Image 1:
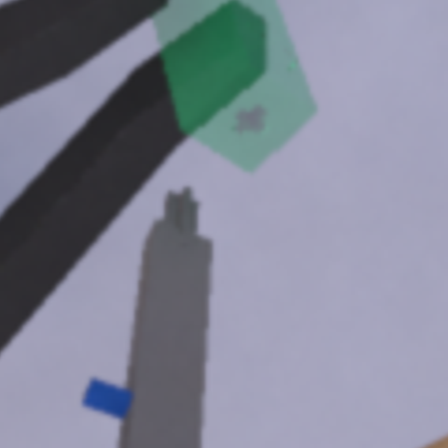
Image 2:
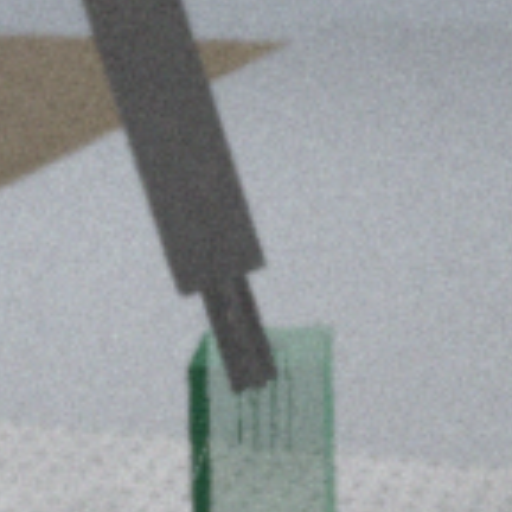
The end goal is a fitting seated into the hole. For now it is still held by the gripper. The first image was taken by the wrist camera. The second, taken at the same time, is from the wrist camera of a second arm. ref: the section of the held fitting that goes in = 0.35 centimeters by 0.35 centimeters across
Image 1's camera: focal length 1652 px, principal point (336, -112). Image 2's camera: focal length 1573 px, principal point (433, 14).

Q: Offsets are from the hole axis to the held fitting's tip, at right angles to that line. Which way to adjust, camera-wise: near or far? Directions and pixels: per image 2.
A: Far.
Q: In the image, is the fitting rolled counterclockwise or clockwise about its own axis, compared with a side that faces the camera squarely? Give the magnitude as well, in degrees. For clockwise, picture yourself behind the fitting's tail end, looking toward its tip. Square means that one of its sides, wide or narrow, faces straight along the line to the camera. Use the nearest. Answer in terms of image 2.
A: Can't tell exactly from this view: somewhere between 2.0° clockwise and 32.0° counterclockwise. I'd look again from closer, or from another side.
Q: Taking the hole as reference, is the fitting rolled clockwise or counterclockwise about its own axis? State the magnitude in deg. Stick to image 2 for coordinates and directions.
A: Can't tell exactly from this view: somewhere between 3.0° clockwise and 26.0° counterclockwise. I'd look again from closer, or from another side.
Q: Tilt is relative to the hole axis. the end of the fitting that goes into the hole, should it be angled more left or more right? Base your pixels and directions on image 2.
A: left
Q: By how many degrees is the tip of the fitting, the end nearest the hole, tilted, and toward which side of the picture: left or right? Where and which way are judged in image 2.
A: 15.9° to the right
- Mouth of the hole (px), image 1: (250, 121)
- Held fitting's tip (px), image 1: (182, 199)
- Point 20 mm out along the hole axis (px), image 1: (291, 248)
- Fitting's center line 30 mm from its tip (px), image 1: (166, 370)
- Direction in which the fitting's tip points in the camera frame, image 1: [-0.04, -0.34, 0.94]
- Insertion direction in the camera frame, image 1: [-0.24, -0.50, 0.83]
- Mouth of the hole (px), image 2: (262, 345)
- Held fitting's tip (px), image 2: (255, 384)
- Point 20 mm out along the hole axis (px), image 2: (256, 101)
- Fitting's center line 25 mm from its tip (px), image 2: (151, 61)
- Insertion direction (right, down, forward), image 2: [0.01, 1.00, 0.09]
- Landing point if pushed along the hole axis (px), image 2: (255, 393)
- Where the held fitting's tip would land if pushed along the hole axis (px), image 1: (181, 195)
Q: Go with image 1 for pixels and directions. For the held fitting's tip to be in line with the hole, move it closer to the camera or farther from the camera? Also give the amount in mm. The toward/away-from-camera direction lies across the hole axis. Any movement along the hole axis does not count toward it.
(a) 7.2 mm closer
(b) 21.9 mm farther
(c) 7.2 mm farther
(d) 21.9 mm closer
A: a
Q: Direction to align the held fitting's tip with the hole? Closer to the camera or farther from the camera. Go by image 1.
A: Closer
